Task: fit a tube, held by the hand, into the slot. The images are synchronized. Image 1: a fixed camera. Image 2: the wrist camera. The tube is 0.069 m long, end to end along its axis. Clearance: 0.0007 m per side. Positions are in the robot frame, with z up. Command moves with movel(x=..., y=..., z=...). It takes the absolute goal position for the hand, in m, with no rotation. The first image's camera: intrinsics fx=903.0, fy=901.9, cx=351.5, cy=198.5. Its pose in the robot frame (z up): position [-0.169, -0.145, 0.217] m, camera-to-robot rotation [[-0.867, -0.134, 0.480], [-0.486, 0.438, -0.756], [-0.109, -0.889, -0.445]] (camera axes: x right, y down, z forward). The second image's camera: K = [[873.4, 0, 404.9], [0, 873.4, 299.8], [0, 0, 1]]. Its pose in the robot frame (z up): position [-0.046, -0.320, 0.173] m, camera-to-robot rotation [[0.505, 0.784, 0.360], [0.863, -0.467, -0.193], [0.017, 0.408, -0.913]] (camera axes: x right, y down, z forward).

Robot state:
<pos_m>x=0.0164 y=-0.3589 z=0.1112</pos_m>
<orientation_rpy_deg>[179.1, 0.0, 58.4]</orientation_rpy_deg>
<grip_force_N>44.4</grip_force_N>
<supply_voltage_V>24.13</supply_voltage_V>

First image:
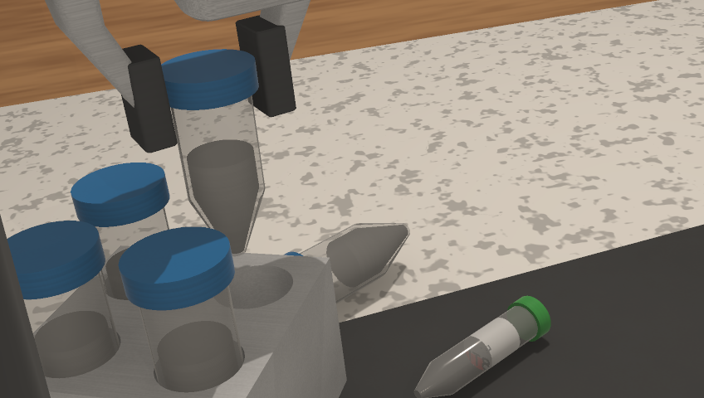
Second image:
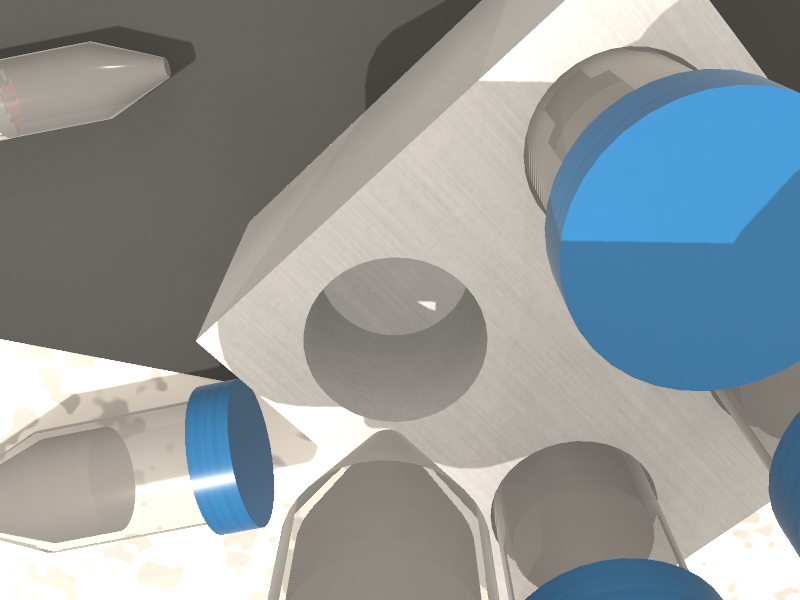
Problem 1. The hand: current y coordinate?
-0.3589 m

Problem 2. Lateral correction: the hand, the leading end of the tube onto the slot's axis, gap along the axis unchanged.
movel(x=0.0049, y=-0.3506, z=0.1112)
